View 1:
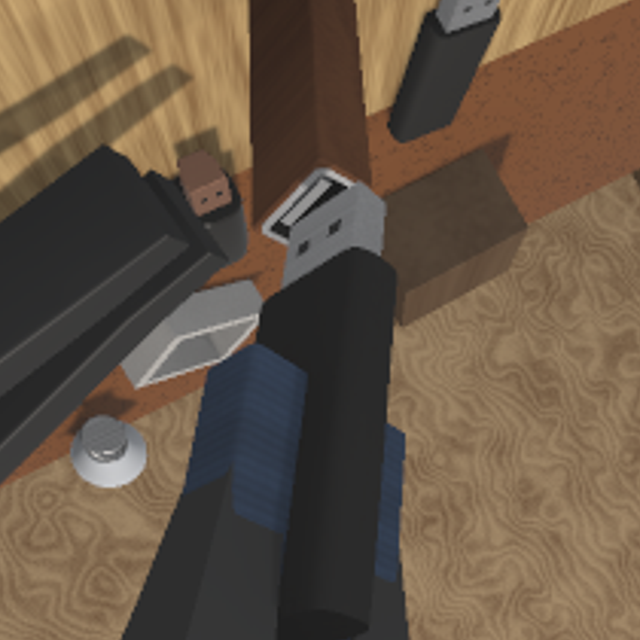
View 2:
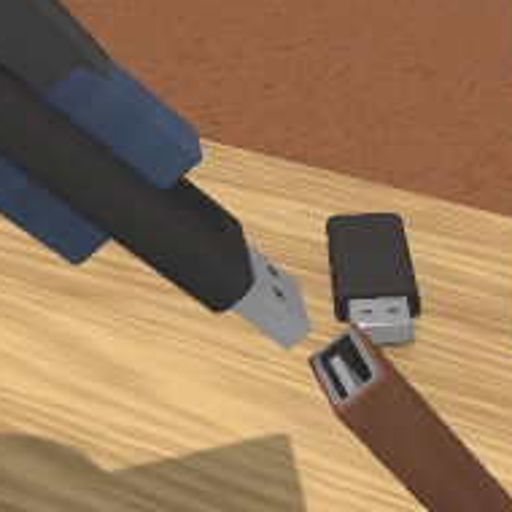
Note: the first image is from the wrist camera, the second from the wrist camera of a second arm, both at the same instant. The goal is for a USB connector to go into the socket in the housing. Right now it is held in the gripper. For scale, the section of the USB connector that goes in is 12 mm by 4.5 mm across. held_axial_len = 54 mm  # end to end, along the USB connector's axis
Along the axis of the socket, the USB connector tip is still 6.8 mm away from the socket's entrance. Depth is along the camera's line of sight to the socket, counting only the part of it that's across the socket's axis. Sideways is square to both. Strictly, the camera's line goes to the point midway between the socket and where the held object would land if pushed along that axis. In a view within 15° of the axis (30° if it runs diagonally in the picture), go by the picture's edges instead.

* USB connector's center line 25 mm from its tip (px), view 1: (316, 382)

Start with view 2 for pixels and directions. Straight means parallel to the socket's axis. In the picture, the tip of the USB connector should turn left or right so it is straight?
left

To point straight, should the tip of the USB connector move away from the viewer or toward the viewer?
toward

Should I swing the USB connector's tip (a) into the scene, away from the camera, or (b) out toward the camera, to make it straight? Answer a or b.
b
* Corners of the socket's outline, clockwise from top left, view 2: (317, 356), (347, 332), (373, 376), (341, 401)

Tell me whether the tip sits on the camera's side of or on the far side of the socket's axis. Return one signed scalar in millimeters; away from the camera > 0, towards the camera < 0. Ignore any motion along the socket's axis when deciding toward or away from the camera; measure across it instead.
7

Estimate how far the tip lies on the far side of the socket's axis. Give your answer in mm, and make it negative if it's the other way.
7
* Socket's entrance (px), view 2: (344, 366)
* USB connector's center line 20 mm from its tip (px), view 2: (183, 232)
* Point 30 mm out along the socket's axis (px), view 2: (202, 213)
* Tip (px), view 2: (293, 316)
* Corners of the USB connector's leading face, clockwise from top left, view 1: (290, 225), (359, 178), (387, 202), (318, 247)
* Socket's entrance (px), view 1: (311, 211)
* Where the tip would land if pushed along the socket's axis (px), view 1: (335, 172)
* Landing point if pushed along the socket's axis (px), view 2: (322, 347)

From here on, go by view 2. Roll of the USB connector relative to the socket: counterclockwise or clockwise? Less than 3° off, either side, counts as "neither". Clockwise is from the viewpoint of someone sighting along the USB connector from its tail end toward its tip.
Clockwise

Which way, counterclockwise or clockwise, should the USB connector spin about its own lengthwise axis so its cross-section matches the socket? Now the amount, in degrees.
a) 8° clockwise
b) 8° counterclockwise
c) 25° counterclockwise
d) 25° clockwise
b
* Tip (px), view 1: (338, 214)
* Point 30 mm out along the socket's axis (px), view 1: (321, 408)

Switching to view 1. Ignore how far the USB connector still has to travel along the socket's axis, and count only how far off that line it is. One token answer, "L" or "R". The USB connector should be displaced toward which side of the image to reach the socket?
L

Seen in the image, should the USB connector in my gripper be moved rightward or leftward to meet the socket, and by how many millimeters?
Leftward, 3 mm
